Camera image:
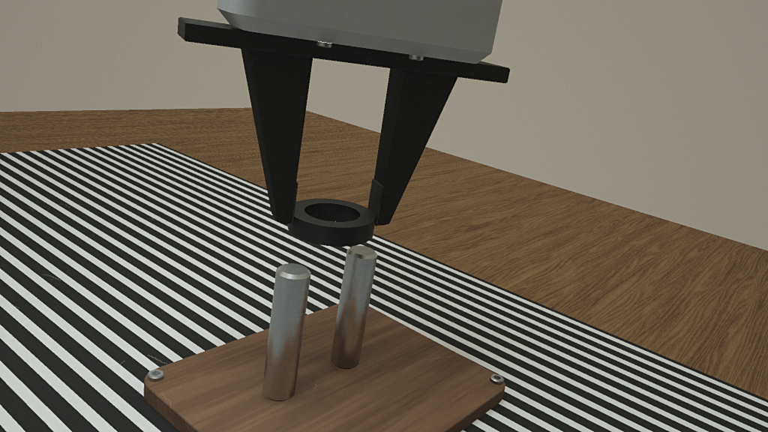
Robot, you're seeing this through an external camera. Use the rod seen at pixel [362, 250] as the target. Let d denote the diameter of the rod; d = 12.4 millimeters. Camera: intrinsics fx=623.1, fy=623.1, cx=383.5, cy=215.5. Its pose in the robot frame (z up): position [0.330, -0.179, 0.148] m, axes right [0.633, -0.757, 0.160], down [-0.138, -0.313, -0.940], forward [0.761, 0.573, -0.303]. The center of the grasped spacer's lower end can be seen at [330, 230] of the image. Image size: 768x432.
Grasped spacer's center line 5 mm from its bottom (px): [331, 218]
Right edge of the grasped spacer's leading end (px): [373, 235]
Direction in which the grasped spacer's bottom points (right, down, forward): [-0.12, 0.94, 0.32]
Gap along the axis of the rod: 7.0 mm
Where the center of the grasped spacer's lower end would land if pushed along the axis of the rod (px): [328, 246]
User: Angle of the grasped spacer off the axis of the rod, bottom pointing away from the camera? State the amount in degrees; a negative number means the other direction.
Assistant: 1
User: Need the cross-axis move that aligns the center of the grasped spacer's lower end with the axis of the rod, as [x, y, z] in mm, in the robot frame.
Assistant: [10.2, -9.4, 0.0]
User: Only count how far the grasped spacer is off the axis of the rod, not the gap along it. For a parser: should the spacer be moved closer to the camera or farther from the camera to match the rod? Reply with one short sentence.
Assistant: It should be moved farther from the camera.
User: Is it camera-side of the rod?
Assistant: Yes.
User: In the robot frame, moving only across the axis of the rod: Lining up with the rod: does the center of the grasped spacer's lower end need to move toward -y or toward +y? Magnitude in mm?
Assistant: -y, 9.4 mm
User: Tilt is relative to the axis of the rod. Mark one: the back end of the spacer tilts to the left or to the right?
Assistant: left
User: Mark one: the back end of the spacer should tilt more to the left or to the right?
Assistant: right
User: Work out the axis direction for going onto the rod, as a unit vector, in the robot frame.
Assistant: [0.00, 0.00, -1.00]
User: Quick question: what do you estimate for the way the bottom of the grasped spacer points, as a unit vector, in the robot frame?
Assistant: [0.04, -0.02, -1.00]
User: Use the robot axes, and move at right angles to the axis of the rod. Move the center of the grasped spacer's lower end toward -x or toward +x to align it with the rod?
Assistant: +x
